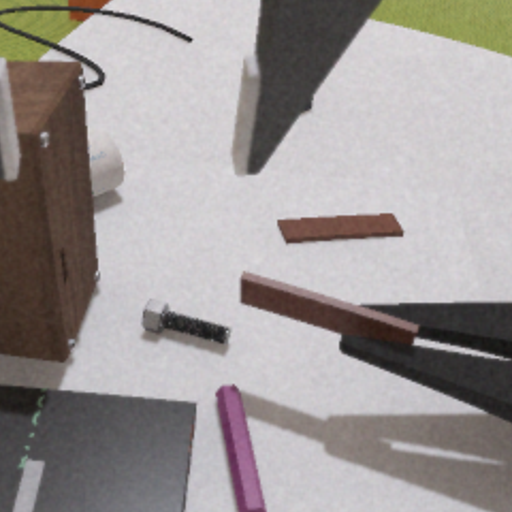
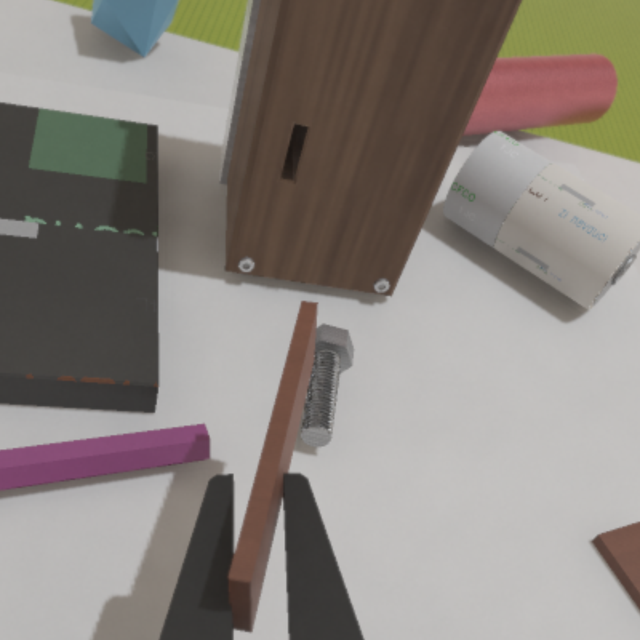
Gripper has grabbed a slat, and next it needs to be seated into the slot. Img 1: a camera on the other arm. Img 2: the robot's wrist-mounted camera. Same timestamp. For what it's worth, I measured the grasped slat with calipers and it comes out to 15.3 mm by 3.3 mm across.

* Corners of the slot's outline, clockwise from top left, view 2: [294, 125], [308, 127], [294, 182], [280, 179]
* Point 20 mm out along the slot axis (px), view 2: [297, 199]

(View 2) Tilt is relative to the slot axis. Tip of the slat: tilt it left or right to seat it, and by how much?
Left by 12°

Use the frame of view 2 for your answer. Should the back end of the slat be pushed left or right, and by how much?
Right, 12°
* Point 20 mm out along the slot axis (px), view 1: [117, 271]

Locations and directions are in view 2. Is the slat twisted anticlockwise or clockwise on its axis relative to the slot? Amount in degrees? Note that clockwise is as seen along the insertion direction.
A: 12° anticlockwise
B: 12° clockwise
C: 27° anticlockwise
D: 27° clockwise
A

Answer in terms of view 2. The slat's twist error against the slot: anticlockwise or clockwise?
The twist error is anticlockwise.
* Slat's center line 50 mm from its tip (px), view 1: [376, 329]

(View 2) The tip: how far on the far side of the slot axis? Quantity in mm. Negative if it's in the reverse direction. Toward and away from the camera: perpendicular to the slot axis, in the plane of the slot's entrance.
-0.1
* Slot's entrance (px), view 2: [294, 154]
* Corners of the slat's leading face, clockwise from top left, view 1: [243, 270], [243, 296], [240, 303], [240, 277]
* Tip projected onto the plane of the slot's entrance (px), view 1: [64, 265]
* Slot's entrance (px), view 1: [64, 265]
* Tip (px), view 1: [241, 287]
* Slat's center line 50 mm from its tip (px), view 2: [259, 531]
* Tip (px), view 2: [308, 330]

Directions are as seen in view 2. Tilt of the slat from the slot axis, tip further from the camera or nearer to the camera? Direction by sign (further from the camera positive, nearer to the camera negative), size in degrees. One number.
5

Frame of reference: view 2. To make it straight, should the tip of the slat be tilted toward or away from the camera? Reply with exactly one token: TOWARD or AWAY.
TOWARD
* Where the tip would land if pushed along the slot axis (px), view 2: [294, 154]

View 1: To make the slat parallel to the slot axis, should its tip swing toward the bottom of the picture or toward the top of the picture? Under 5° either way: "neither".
Down

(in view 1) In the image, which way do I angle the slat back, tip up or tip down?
Tip down
